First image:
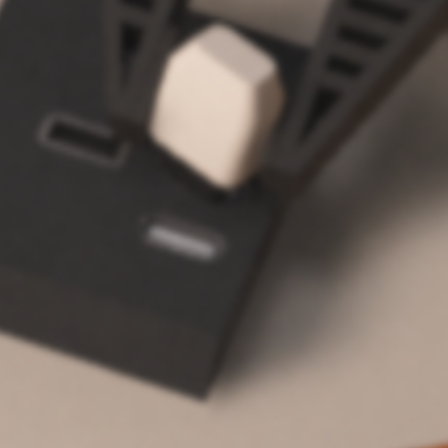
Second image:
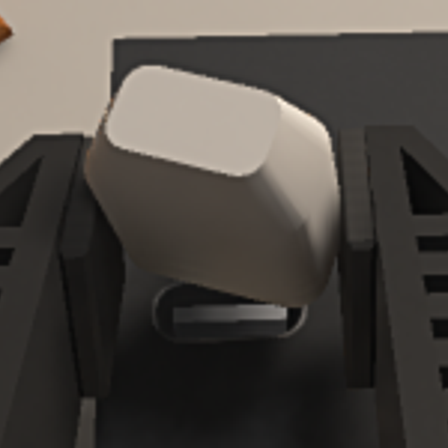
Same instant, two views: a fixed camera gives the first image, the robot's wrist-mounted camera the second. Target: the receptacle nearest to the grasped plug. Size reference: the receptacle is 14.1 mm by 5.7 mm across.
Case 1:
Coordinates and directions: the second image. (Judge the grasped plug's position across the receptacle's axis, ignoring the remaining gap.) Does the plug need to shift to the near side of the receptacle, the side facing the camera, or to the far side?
near
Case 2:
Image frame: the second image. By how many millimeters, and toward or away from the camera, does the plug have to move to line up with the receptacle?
3 mm toward the camera.
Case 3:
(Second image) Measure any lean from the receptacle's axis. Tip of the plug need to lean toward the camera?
Yes
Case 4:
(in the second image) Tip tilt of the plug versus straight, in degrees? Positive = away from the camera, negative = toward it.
+2°
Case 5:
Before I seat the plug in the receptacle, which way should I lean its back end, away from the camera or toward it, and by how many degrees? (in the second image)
Away from the camera, by 2 degrees.
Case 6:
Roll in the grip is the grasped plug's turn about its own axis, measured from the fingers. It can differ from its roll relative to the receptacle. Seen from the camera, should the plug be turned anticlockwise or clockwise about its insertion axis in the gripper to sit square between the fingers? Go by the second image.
Anticlockwise
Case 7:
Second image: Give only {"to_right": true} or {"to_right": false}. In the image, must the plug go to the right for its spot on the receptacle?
{"to_right": false}
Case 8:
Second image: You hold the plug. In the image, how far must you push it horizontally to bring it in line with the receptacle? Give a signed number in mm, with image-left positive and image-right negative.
+2 mm
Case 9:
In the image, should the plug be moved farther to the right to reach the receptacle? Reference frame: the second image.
No
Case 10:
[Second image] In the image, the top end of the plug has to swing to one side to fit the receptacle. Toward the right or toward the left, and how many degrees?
Toward the right, 6°
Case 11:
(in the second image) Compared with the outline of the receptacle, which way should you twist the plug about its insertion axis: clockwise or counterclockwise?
Twist it counterclockwise.
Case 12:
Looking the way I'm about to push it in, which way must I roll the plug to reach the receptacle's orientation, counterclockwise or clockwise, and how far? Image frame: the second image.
Counterclockwise, 19°.
